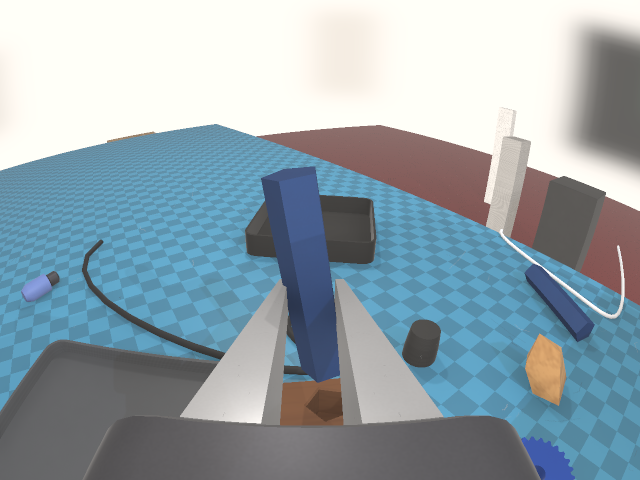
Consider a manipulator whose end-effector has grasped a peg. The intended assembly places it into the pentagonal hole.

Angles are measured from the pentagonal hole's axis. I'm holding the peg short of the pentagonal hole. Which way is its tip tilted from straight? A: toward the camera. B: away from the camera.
B

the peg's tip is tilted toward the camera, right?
no

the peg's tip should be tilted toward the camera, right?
yes

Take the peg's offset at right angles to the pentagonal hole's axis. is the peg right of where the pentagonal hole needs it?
no

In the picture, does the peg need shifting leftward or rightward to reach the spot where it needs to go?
It needs shifting rightward.

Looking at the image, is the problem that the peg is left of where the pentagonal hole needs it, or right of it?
It's left of it.

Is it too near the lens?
No

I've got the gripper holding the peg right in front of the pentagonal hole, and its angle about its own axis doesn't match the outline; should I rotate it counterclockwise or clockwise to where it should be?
Rotate it 7° counterclockwise.

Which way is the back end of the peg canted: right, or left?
It's canted left.

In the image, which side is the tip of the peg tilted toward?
Right

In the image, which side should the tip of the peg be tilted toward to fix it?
Left
